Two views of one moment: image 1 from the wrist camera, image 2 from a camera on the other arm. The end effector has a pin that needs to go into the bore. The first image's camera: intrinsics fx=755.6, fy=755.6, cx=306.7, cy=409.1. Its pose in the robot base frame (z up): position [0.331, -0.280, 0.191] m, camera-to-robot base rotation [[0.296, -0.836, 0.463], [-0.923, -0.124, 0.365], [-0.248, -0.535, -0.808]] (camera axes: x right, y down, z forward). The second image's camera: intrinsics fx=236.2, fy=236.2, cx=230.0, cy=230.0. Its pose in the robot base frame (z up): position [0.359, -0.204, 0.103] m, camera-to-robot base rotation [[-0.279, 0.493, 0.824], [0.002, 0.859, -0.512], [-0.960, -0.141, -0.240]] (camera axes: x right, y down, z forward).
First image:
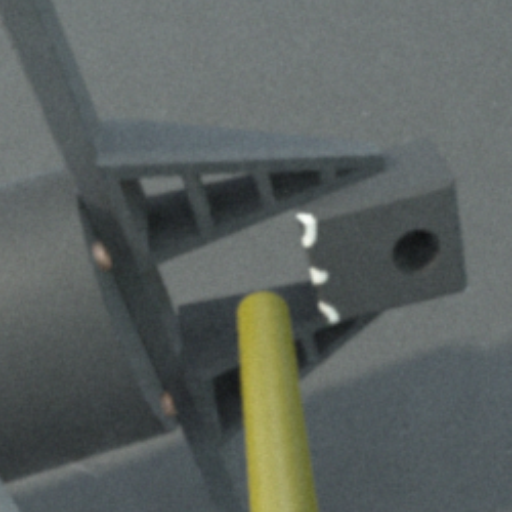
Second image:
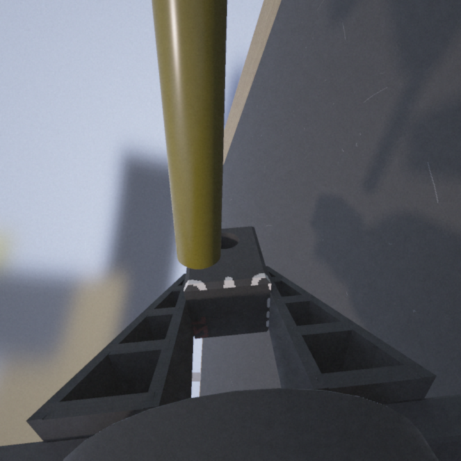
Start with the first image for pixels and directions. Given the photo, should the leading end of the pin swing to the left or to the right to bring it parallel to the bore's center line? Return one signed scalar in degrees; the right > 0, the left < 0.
0

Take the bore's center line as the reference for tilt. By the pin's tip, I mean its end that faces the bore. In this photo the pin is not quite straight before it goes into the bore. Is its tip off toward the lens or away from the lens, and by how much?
Toward the lens, 6°

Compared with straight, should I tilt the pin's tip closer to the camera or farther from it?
Farther from the camera.

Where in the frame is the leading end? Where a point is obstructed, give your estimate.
(262, 310)

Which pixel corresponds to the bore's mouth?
(416, 252)

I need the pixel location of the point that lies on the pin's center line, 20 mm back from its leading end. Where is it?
(271, 386)

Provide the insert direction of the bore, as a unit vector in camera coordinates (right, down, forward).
[-0.08, -0.60, 0.79]

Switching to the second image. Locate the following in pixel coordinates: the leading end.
(199, 257)

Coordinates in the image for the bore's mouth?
(225, 240)

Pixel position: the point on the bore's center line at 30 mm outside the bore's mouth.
(217, 152)

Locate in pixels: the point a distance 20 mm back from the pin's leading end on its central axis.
(195, 156)

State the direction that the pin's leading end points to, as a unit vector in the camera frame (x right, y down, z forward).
[-0.04, 0.84, 0.54]

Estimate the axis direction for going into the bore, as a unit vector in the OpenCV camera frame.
[0.05, 0.83, 0.55]

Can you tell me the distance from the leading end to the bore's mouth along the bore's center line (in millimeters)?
17.7

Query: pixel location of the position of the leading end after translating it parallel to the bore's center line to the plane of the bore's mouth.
(208, 313)

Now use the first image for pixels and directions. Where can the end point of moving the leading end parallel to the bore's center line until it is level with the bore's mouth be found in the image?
(260, 264)

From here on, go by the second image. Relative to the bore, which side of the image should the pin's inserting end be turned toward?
Right

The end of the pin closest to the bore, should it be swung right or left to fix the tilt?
It should be swung right.
